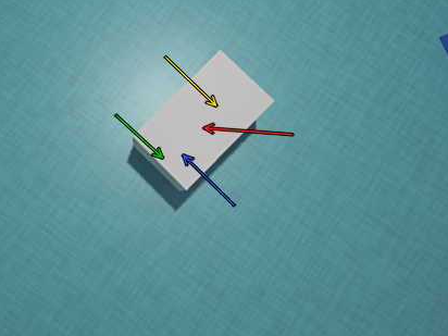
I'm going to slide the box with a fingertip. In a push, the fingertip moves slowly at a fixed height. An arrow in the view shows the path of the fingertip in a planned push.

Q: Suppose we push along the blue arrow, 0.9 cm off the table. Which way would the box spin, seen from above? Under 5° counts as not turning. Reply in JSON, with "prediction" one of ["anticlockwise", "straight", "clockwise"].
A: {"prediction": "clockwise"}
